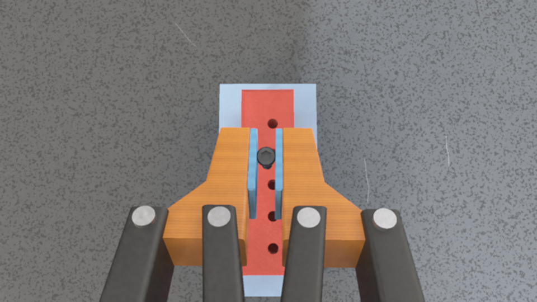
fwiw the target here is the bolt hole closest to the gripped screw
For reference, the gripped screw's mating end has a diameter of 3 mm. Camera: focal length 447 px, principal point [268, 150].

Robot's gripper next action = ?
Move the gripped screw 1.8 mm right and 1.9 mm down in the image. Then push it straight in.
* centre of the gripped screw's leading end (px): [267, 164]
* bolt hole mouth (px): [272, 184]
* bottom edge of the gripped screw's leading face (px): [267, 169]
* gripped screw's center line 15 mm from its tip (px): [266, 157]
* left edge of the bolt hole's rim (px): [267, 184]
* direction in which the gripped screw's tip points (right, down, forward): [0.01, 0.15, 0.99]
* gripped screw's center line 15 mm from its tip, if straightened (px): [266, 156]
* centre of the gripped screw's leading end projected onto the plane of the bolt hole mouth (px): [267, 179]
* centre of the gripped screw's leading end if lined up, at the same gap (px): [273, 171]
